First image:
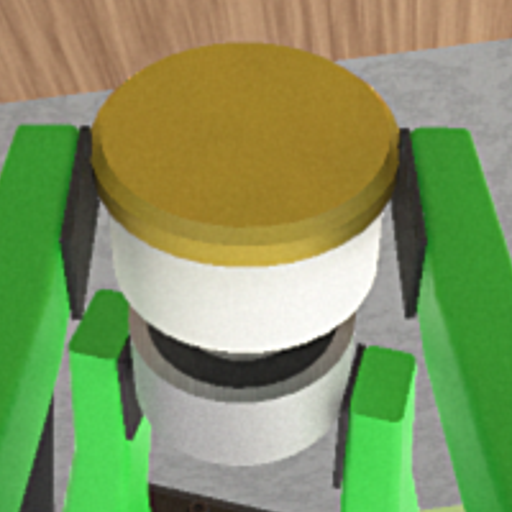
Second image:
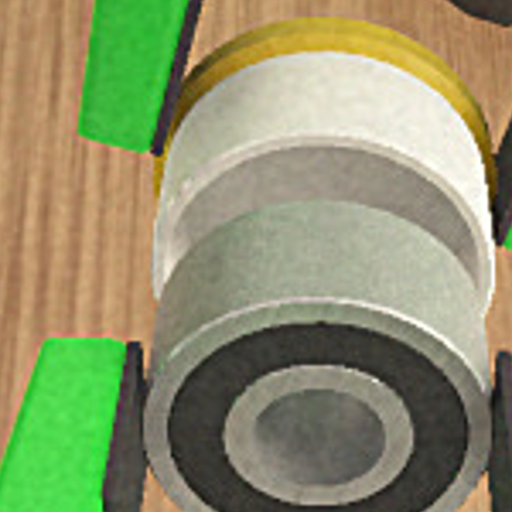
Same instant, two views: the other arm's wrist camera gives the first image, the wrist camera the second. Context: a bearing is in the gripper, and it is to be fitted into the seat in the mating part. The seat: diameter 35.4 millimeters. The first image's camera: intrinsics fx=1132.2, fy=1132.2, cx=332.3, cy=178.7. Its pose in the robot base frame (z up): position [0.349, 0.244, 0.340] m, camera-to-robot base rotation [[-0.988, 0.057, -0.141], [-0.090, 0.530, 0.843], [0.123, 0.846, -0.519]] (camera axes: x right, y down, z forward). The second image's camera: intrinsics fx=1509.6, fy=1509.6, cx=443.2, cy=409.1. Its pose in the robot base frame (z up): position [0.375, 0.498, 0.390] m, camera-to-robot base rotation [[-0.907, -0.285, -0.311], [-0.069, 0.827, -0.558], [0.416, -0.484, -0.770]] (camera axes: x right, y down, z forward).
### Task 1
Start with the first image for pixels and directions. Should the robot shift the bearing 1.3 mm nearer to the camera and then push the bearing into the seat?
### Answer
Not yet. That move goes the wrong way. Shift the bearing 1.3 mm further from the camera. Then push it straight in.

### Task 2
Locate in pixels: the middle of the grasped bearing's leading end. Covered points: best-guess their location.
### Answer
(243, 311)

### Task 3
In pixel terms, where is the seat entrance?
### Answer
(246, 251)

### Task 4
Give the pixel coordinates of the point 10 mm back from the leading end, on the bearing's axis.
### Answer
(243, 352)

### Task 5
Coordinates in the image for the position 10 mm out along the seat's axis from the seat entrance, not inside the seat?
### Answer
(246, 296)

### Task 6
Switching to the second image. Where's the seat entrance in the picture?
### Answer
(323, 280)

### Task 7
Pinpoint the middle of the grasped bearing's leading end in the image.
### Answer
(321, 337)

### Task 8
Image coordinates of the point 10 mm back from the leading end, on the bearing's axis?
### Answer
(319, 399)

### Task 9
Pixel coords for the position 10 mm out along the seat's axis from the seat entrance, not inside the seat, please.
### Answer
(322, 336)

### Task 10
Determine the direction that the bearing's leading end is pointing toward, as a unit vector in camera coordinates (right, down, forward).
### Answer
[-0.05, -0.67, 0.74]

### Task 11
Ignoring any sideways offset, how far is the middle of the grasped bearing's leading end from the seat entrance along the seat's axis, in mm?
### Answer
11.9 mm

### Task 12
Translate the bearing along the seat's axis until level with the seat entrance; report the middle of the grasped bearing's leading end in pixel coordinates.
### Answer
(322, 270)

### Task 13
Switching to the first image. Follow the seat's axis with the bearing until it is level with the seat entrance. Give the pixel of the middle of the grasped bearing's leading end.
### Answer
(243, 257)
